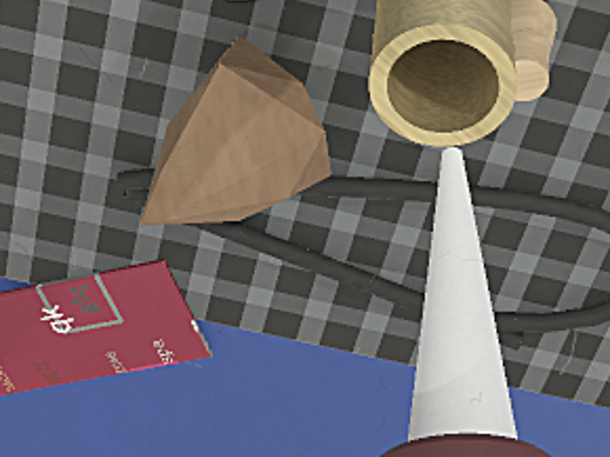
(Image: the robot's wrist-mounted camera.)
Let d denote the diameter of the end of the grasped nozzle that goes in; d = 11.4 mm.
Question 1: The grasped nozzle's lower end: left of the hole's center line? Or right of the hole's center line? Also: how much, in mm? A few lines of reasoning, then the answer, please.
Leading end at (451, 153), hole at (442, 87)
Gap along the axis ≈ 9.3 mm
Pushed straight in, it lands at (451, 106)
Its miss has a component of 9.0 px right
Scale that way ≈ 8.2 px/mm
Offset = 9.0 / 8.2 = 1.1 mm
=> right, 1.1 mm

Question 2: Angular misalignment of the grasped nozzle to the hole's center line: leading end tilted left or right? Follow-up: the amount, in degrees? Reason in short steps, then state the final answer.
Leading end at (451, 153)
30 mm back along its center line: (461, 402)
If it were straight, that would be at (452, 347)
The difference has a component of 9.1 px right
At about 10.32 px/mm, that's 9.1 / 10.32 = 0.9 mm
Its tail end leans asin(0.9 / 30) = 2° that way, so its leading end points left
=> left, 2 degrees

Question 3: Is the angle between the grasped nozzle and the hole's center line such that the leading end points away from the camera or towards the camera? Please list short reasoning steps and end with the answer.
If it were straight, the grasped nozzle would be seen about 37° from end-on
It's seen about 55° from end-on
Its tail end leans 55 - 37 = 18° away from the camera, so its leading end points towards the camera
=> towards

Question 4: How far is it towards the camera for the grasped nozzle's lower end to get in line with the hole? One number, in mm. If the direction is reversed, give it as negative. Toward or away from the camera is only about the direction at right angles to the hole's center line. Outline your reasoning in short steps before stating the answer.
Leading end at (451, 153), hole at (442, 87)
Gap along the axis ≈ 9.3 mm
Pushed straight in, it lands at (451, 106)
Its miss has a component of 19.7 px away from the camera
Scale that way ≈ 6.75 px/mm
Offset = 19.7 / 6.75 = 2.9 mm
=> 2.9

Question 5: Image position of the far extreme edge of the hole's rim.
(442, 132)

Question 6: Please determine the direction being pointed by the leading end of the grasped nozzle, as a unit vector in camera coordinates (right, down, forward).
[0.00, -0.75, 0.66]

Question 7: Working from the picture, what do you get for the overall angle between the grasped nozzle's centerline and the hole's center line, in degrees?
18 degrees
